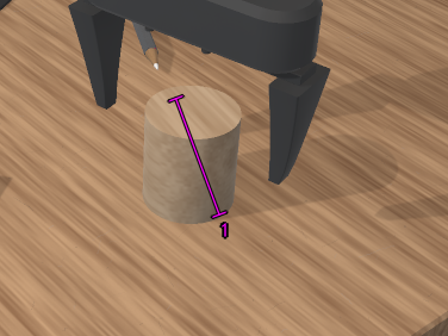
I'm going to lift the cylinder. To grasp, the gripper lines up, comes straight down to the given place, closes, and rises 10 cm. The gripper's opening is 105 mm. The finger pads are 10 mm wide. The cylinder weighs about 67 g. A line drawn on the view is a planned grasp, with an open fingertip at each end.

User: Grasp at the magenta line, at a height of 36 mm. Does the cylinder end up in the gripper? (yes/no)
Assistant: yes
